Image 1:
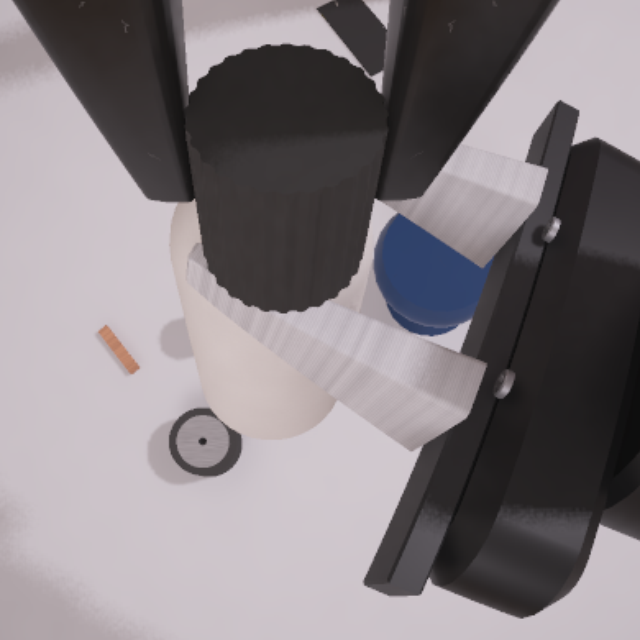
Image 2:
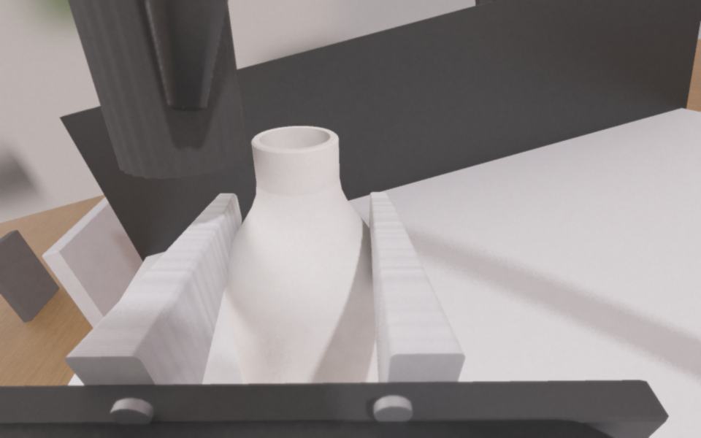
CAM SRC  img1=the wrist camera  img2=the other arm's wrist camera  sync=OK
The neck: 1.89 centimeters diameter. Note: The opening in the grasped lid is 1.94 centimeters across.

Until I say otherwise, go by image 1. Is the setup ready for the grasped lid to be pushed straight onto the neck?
No. Shift the grasped lid 2.0 mm left and 22.7 mm away from the camera. Then guide it straight on.
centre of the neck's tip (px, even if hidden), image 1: (271, 123)
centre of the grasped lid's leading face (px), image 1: (283, 241)
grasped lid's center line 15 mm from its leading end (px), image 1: (285, 178)
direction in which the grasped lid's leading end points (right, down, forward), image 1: [-0.01, 0.61, 0.79]
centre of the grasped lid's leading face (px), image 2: (186, 155)
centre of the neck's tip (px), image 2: (295, 137)
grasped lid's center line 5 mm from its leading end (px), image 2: (181, 129)
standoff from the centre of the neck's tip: 0.2 mm
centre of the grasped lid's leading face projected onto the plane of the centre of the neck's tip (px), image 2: (186, 156)
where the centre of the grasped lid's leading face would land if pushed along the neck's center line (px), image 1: (283, 241)
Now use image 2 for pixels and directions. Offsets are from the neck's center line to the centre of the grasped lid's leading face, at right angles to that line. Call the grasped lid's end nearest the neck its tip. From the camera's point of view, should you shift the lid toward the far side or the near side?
The far side
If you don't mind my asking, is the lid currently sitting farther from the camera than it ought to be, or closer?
closer
